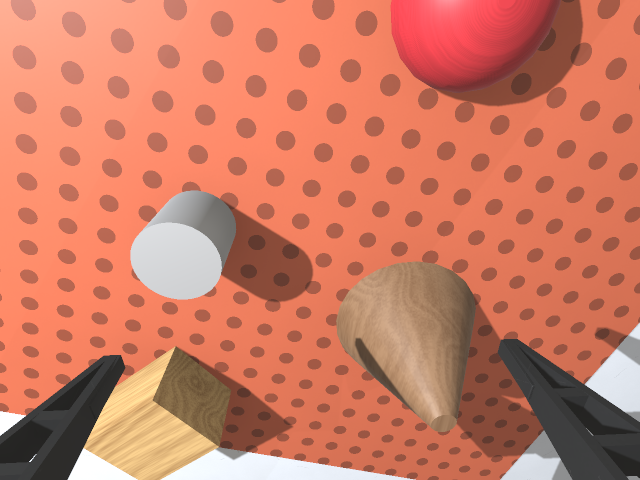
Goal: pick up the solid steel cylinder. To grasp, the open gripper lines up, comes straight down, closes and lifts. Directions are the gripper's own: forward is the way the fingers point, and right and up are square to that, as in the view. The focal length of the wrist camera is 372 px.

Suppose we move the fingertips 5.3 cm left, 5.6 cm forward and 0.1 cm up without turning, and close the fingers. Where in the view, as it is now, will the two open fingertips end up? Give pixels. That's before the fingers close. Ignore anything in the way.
[47, 261] and [307, 252]

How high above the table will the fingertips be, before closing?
3.3 cm

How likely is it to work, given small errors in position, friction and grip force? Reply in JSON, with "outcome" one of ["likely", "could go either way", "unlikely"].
{"outcome": "likely"}

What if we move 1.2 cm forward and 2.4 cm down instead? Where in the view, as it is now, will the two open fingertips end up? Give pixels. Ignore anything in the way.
[157, 387] and [468, 374]
